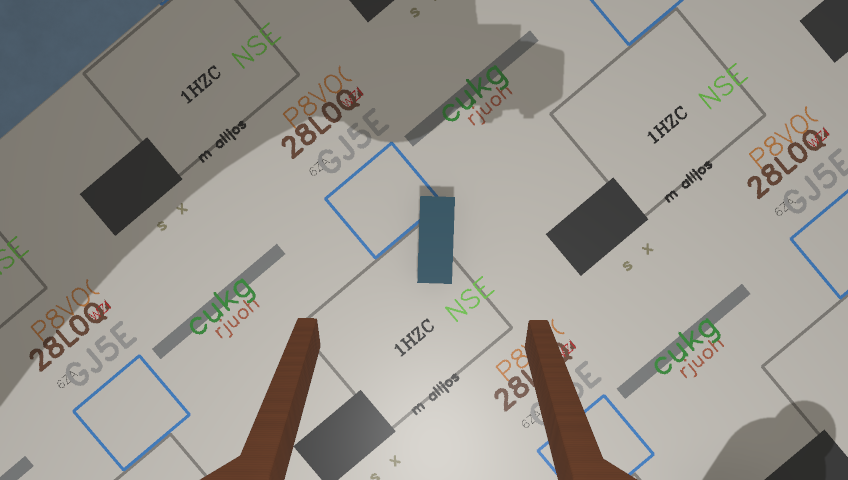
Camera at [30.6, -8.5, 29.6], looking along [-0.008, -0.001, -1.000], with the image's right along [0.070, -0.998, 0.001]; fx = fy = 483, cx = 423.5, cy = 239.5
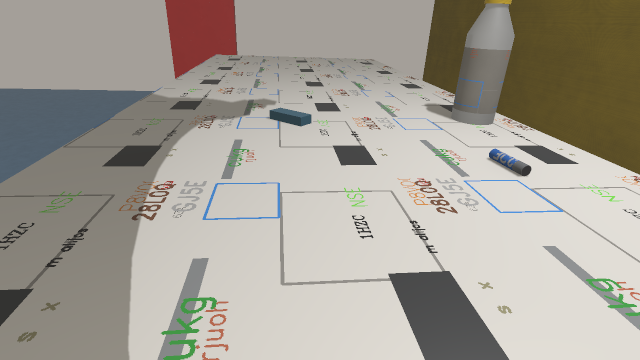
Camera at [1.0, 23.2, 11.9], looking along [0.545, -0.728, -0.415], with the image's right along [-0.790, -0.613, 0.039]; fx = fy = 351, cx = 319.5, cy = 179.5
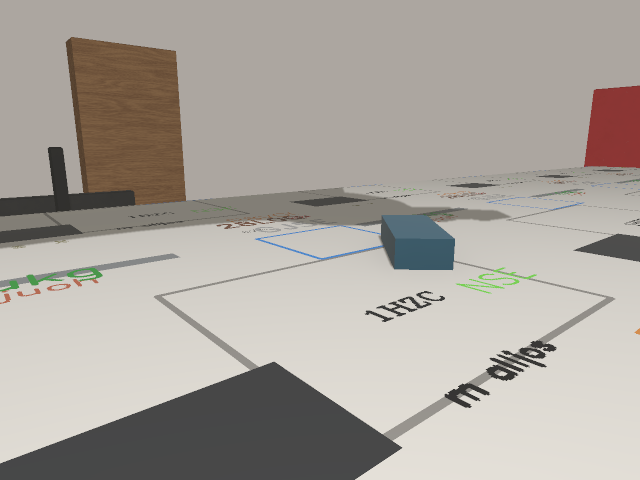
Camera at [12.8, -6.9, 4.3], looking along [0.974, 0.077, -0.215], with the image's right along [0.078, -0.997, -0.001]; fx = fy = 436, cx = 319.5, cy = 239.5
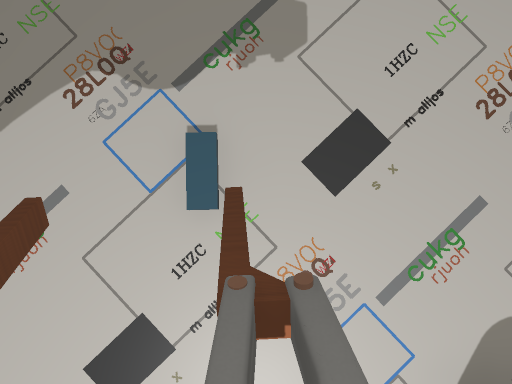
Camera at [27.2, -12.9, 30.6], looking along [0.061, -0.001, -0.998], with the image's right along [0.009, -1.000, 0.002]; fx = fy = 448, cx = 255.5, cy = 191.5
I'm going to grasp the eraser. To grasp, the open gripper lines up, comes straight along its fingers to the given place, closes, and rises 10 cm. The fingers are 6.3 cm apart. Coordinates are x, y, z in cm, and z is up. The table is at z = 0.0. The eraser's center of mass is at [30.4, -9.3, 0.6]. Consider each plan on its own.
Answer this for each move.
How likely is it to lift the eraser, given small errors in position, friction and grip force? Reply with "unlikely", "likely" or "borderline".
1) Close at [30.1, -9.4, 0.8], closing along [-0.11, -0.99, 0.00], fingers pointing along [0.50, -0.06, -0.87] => likely
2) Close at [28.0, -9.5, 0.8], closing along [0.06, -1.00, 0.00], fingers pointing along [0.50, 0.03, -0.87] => likely
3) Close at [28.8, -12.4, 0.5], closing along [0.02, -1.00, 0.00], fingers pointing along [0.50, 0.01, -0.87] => unlikely
